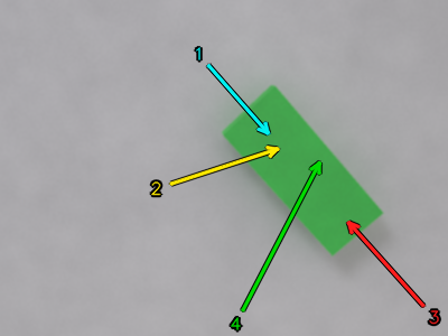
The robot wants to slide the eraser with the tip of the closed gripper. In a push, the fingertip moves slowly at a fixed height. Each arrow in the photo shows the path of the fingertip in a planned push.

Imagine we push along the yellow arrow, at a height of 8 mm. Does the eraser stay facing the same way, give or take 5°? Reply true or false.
false
